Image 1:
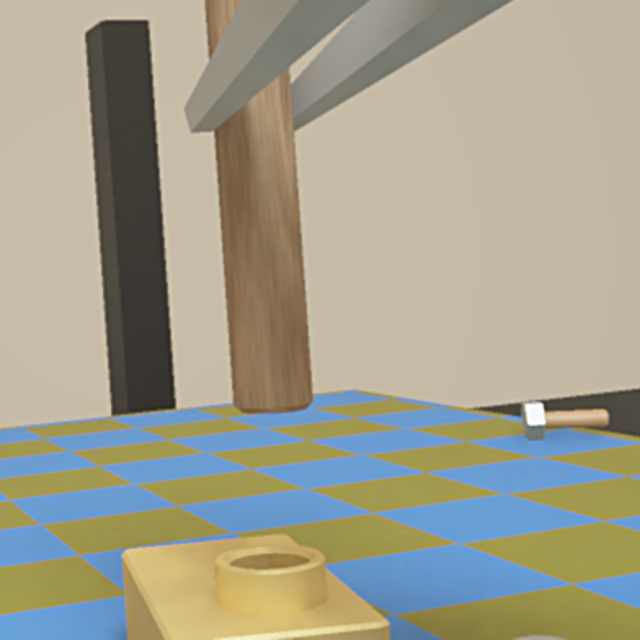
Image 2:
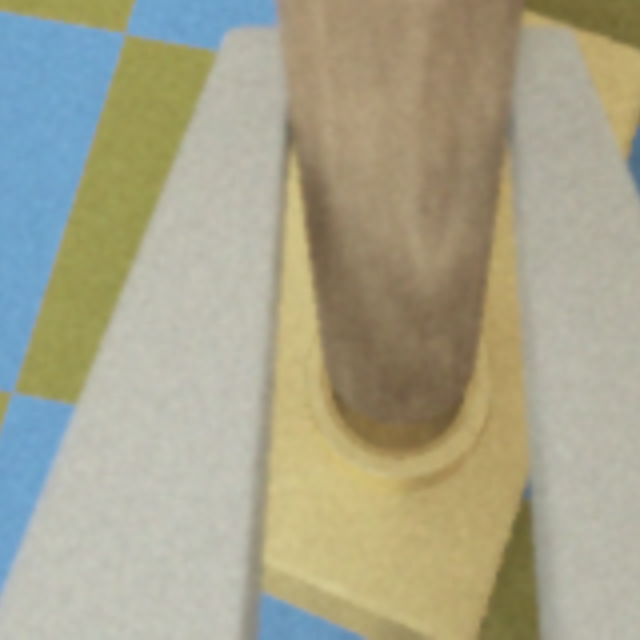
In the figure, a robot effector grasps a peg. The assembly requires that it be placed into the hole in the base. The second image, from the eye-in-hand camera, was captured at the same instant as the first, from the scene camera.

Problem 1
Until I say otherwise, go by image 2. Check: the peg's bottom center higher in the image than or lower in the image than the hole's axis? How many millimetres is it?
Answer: Lower, 4.8 mm
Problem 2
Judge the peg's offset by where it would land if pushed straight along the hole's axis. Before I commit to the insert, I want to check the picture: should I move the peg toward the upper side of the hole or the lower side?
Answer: Move it toward the upper side in the picture.
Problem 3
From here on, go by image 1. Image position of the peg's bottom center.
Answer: (273, 409)
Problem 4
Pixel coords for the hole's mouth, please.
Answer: (269, 557)
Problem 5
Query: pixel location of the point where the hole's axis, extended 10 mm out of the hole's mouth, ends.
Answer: (265, 503)
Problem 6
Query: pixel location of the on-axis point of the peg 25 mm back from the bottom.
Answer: (264, 273)
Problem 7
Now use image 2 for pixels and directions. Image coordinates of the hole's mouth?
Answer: (398, 374)
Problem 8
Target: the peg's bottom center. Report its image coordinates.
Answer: (400, 344)
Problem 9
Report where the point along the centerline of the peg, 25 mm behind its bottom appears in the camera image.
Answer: (400, 255)
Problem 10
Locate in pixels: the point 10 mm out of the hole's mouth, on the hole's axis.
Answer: (398, 347)
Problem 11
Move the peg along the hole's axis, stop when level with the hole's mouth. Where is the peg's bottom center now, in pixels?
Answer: (400, 420)
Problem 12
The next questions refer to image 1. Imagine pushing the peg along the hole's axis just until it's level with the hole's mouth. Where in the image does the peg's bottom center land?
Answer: (284, 562)
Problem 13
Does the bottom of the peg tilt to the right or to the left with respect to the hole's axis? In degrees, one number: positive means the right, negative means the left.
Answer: 0.0
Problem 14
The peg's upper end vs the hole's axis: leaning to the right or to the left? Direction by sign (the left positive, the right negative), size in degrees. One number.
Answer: 0.0
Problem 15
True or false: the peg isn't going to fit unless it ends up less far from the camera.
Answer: False
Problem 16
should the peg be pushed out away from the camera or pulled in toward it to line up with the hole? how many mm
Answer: pushed out away from the camera, 3.9 mm
